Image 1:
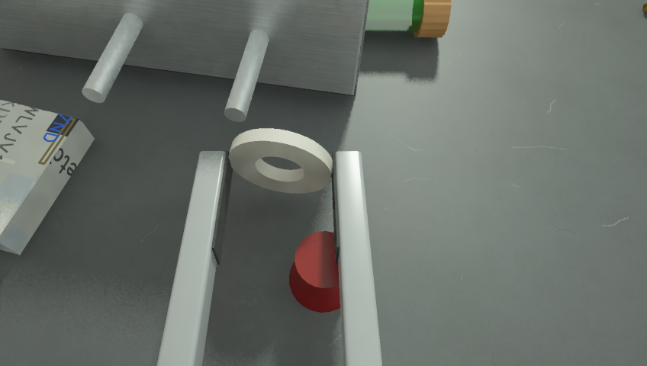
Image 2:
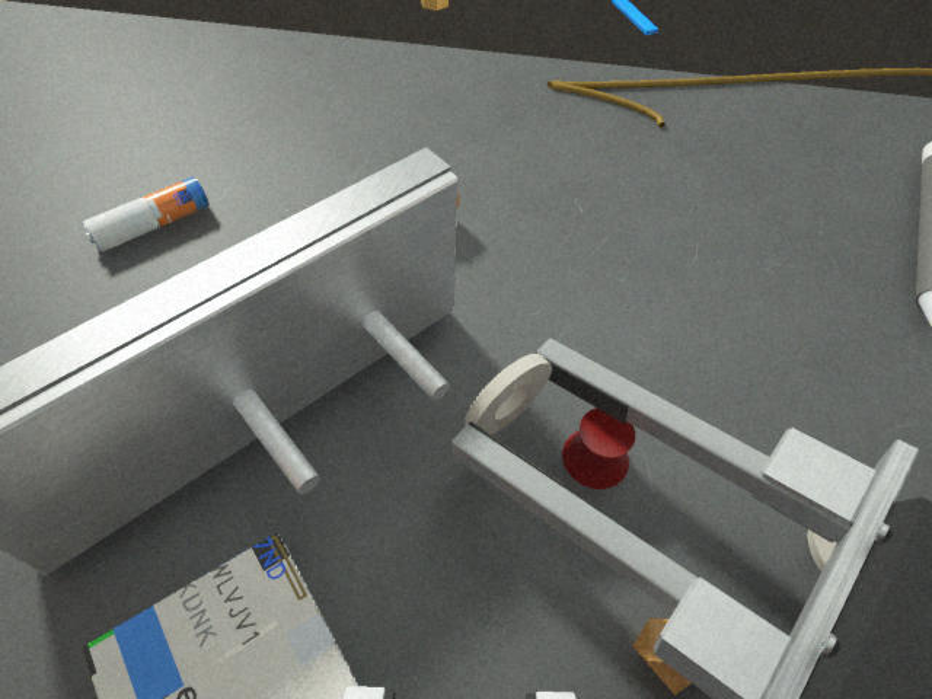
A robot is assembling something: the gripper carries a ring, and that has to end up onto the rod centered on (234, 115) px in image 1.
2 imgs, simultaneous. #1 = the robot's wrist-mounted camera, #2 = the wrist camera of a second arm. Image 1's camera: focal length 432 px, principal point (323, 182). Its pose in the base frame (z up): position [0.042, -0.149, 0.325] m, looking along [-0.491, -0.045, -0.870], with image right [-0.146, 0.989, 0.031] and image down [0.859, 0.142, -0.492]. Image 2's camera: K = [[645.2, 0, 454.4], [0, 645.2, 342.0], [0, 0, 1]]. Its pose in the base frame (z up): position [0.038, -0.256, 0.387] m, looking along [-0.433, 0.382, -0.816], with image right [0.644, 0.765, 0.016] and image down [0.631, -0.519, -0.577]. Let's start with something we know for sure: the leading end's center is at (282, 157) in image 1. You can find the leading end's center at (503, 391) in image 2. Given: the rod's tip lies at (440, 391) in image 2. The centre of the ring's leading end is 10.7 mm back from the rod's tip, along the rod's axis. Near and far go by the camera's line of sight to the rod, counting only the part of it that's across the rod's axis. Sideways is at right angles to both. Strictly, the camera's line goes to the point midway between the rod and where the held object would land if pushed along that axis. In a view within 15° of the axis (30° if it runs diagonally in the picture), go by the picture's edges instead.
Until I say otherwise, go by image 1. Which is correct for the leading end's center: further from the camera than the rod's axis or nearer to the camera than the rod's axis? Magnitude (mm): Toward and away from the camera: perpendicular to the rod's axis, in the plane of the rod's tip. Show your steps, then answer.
Image 1: leading end at (282, 157), rod at (234, 115)
Image 2: leading end at (503, 391), rod at (440, 391)
Let g be the gap along the axis, d the offset away from image 1's camera, and s the offset to the right in image 1
s ≈ 18.8 mm
In image 1 it looks 8.3 mm out along the axis: 0.82 g + 0.58 d - 0.04 s = 8.3
In image 2 it looks 15.0 mm across the axis (right is positive): -0.57 d + 0.82 s = 15.0
Solving: g = 10.5 mm, d = 0.7 mm
So: Further, 0.7 mm
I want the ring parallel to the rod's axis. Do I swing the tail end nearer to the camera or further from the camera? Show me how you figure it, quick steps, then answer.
Leading end at (282, 157)
10 mm back along its center line: (276, 184)
If it were straight, that would be at (276, 183)
The difference has a component of 0.7 px further from the camera
At about 1.48 px/mm, that's 0.7 / 1.48 = 0.5 mm
Its tail end leans asin(0.5 / 10) = 3° that way, so its leading end points nearer to the camera
So: Nearer
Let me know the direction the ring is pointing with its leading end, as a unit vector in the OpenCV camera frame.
[0.15, -0.88, 0.45]
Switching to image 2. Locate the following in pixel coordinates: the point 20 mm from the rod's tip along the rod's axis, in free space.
(482, 435)
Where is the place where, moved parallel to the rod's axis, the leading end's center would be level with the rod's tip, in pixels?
(482, 370)
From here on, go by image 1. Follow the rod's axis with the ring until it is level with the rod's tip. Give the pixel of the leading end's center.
(288, 131)
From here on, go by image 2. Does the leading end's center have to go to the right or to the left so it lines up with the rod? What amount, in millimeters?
Left, 14.6 mm
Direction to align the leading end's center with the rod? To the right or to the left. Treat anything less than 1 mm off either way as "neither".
Left
